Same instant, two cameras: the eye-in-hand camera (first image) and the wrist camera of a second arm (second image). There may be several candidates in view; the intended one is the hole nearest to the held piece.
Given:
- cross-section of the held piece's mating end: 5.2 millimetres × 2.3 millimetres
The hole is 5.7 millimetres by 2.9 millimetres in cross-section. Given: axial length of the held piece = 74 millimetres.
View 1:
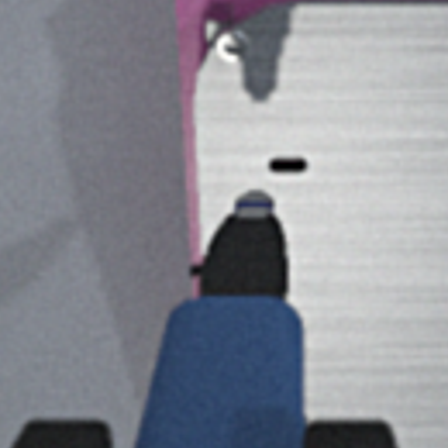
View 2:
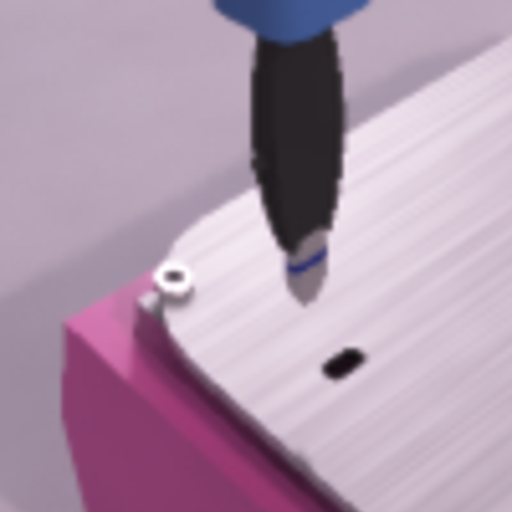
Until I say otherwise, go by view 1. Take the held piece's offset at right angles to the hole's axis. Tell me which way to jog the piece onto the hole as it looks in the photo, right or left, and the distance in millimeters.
Right, 4 millimeters
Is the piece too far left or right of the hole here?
left
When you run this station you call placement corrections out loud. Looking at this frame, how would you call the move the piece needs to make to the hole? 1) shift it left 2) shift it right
2
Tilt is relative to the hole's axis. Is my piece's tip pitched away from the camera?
Yes.
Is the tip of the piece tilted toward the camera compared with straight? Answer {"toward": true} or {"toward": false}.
{"toward": false}
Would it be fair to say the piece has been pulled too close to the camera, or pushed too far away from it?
pulled
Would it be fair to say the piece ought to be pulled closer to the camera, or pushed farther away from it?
pushed
